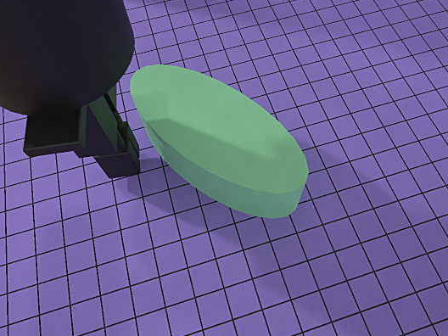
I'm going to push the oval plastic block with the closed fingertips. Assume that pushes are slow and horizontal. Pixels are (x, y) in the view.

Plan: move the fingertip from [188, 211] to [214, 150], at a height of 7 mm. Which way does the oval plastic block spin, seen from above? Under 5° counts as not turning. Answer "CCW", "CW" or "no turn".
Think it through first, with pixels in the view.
In the view, it goes mostly up.
The center of mass is at [215, 140]. Projected to the push's height, it's at [216, 150].
The push's line passes through the center of mass.
Pushing up, through the center of mass, slides it with almost no turn.
Answer: no turn
